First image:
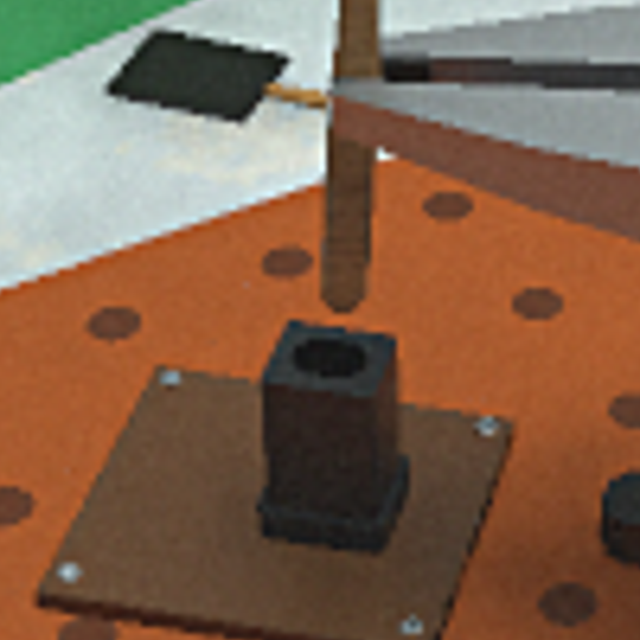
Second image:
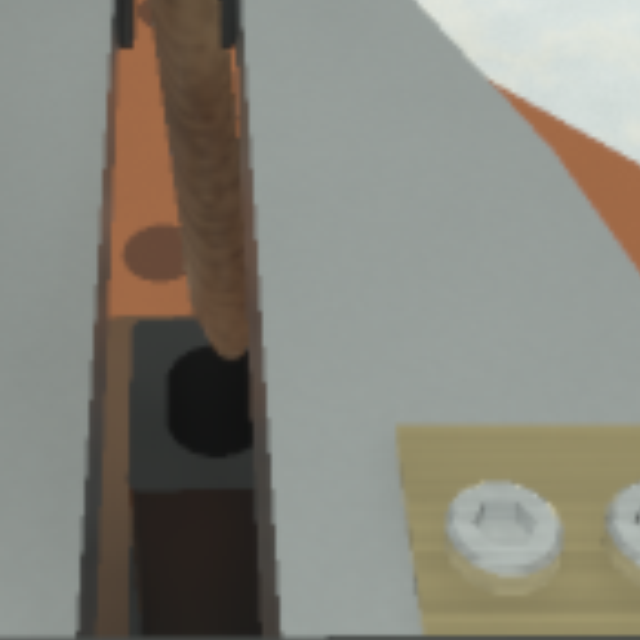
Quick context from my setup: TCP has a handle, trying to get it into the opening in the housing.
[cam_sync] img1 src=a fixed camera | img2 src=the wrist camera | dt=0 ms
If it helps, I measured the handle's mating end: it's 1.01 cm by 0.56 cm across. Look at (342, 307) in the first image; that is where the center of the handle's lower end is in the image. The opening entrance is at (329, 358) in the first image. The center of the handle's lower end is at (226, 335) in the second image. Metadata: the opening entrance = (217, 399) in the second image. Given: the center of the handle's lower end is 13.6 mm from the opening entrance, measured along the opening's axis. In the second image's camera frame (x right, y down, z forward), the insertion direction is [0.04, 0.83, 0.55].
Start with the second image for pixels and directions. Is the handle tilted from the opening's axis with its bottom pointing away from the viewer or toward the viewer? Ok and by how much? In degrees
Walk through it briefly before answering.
If it were straight, the handle would be seen about 42° from end-on
It's seen about 37° from end-on
Its tail end leans 42 - 37 = 5° toward the viewer, so its bottom points away from the viewer
=> Away, 5°
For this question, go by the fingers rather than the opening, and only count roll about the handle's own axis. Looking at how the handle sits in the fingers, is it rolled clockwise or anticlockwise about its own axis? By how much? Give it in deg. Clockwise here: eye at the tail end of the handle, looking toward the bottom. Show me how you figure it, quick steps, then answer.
Across its bottom, its midline runs from (211, 341) to (240, 330)
Square in the fingers, that would run from (210, 336) to (241, 335)
So it's rolled about 22° anticlockwise
=> Anticlockwise, 22°
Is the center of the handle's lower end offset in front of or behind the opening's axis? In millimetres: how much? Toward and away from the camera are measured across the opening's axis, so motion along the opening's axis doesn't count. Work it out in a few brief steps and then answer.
The second image: bottom at (226, 335), opening at (217, 399)
The first image: bottom at (342, 307), opening at (329, 358)
Let g be the gap along the axis, d the offset away from the second image's camera, and s the offset to the right in the second image
s ≈ 1.2 mm
In the second image it looks 6.6 mm out along the axis: 0.65 g + 0.76 d = 6.6
In the first image it looks 3.1 mm across the axis (right is positive): -0.95 d + 0.31 s = 3.1
Solving: g = 13.5 mm, d = -2.9 mm
=> In front, 2.9 mm
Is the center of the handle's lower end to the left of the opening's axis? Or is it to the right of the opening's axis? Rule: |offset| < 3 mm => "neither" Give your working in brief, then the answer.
Bottom at (226, 335), opening at (217, 399)
Gap along the axis ≈ 13.6 mm
Pushed straight in, it lands at (229, 418)
Its miss has a component of 10.9 px to the right
Scale that way ≈ 8.76 px/mm
Offset = 10.9 / 8.76 = 1.2 mm
=> neither
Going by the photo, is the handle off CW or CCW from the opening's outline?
It's off 21° CCW.
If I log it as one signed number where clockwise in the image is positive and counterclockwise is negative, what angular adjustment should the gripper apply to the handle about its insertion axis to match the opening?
21°
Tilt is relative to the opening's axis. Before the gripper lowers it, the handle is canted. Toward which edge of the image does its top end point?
Left
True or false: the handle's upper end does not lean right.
true
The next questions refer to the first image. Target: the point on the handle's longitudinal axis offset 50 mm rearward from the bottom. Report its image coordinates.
(352, 126)
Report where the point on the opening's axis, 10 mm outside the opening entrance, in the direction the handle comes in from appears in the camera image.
(328, 321)
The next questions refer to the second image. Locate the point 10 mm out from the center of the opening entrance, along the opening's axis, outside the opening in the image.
(215, 339)
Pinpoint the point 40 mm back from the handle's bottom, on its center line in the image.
(195, 76)
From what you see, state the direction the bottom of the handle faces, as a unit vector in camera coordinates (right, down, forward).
[0.09, 0.78, 0.62]
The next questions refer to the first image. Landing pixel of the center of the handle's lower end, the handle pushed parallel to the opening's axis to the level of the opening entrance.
(344, 356)
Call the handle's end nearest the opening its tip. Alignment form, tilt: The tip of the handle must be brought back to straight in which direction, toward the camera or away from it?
The tip must be brought back 4° toward the camera.
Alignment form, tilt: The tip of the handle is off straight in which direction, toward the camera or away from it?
The tip is off straight by 4° away from the camera.
